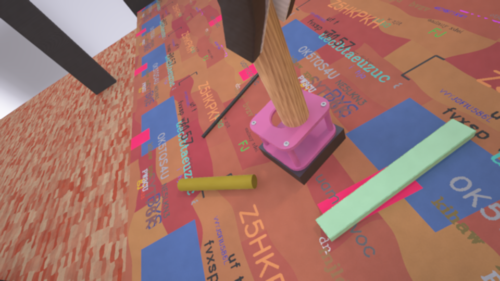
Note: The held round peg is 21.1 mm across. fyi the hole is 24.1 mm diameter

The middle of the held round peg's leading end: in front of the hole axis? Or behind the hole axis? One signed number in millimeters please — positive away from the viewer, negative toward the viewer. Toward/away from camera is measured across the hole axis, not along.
-6
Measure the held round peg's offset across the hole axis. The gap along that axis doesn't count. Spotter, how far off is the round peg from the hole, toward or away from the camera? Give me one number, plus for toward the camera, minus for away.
+6 mm
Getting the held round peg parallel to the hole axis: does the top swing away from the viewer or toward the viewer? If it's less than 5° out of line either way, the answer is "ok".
ok
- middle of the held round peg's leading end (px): (294, 115)
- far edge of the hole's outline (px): (280, 104)
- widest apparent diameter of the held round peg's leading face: 29 px
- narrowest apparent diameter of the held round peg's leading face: 21 px
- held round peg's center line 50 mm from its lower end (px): (274, 65)
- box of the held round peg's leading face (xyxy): [281, 104, 309, 127]
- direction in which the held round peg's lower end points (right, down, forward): [0.39, 0.53, 0.76]
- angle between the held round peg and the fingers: 31°
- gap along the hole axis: 1 mm
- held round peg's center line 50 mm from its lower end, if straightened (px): (272, 63)
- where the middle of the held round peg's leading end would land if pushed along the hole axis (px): (295, 116)
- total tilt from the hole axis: 4°
